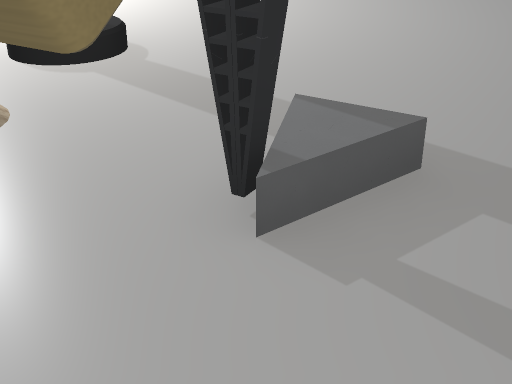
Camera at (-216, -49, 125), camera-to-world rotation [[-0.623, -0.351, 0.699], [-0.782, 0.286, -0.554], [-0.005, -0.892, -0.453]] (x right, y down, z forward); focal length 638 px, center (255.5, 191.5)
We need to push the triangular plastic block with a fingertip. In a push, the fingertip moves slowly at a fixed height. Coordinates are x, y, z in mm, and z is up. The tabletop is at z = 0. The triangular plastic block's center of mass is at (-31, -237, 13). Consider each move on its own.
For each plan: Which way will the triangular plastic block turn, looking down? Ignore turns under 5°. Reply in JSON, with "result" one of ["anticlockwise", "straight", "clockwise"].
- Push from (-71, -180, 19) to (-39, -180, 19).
{"result": "clockwise"}
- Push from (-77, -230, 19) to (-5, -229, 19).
{"result": "clockwise"}
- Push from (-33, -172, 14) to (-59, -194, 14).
{"result": "anticlockwise"}
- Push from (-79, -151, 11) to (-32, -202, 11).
{"result": "clockwise"}
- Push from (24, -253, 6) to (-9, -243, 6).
{"result": "clockwise"}
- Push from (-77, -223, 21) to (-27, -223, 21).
{"result": "clockwise"}
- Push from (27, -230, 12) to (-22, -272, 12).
{"result": "clockwise"}
